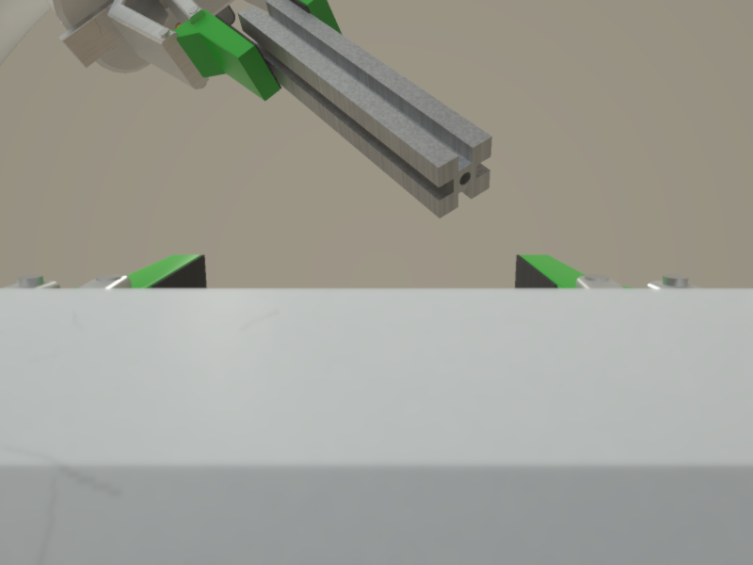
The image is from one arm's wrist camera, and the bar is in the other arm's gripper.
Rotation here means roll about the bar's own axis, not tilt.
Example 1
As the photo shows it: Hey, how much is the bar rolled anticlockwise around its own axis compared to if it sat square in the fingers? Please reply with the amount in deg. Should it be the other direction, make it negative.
-14
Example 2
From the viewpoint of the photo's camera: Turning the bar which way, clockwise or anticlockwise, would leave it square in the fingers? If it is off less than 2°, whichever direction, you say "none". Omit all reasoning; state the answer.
anticlockwise
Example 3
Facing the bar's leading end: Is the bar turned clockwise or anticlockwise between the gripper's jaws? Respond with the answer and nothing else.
clockwise
